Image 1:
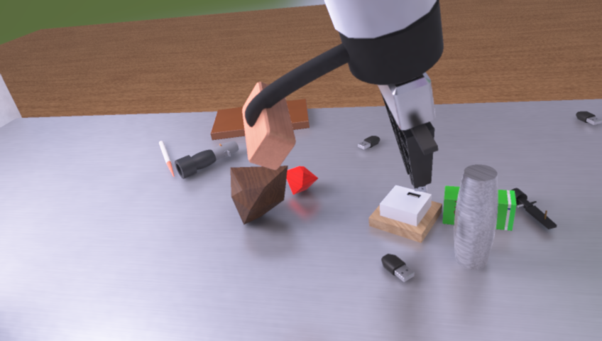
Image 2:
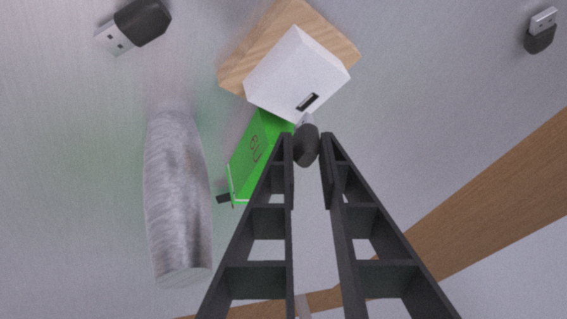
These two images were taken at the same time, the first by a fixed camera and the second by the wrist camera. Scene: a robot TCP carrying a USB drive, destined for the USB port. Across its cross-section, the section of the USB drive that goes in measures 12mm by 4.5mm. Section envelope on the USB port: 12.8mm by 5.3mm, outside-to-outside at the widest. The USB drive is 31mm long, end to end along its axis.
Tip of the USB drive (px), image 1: x=420, y=190
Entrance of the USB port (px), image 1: x=413, y=194
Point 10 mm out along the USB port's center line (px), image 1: x=414, y=186
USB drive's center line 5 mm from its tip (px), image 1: x=420, y=187
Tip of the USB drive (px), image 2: x=303, y=121
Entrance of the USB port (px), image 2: x=307, y=102
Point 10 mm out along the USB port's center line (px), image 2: x=313, y=116
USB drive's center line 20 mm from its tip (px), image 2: x=305, y=145
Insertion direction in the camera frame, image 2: [-0.25, -0.79, 0.56]
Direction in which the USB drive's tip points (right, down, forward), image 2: [-0.01, -0.65, 0.76]
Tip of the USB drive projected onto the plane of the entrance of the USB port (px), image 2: x=299, y=111
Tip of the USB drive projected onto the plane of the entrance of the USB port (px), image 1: x=420, y=196

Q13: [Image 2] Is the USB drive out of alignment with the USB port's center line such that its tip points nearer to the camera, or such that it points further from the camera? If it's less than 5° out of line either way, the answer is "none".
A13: Further

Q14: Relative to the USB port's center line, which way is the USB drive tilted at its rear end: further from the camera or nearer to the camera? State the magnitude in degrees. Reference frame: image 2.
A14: Nearer, 17°

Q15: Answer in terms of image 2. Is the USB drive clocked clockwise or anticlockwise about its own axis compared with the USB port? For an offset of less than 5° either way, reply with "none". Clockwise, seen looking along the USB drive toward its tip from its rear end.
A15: Anticlockwise

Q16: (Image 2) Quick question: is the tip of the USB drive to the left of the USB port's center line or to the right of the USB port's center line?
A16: Left

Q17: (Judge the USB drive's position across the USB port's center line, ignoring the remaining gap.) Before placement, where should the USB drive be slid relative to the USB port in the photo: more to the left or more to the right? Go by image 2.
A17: It should be slid more to the right.

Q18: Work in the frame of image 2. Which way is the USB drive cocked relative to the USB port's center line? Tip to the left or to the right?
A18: Right

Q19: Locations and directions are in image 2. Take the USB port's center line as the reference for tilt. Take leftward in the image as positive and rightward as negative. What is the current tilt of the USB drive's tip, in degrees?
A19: -9°

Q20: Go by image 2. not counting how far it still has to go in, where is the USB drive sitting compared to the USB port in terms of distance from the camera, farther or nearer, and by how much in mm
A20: farther, 3.9 mm

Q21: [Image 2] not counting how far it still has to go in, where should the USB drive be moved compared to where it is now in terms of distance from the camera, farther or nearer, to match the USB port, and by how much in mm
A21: nearer, 3.9 mm

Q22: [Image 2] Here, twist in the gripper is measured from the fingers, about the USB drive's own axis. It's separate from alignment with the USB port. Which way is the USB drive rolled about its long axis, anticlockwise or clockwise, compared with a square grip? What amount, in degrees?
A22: Clockwise, 32°
